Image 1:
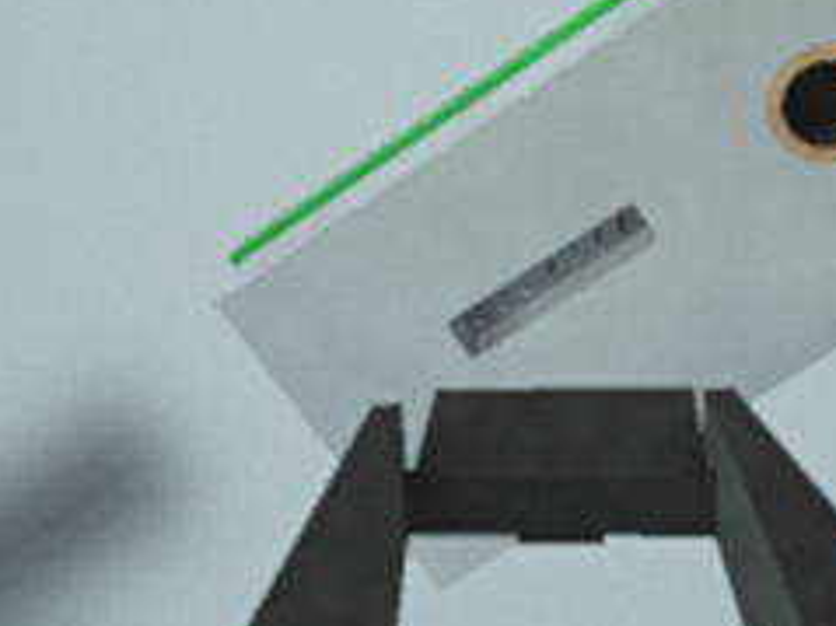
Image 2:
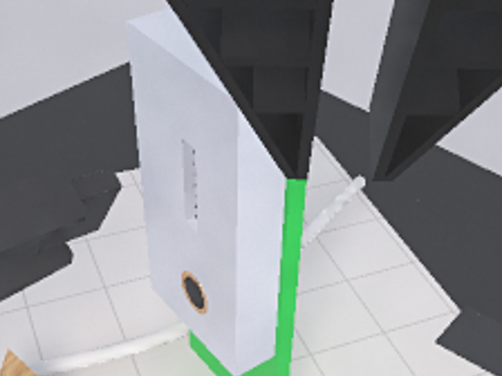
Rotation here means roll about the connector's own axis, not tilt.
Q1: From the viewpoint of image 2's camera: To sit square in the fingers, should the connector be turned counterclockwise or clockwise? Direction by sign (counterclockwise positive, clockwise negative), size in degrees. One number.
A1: 0
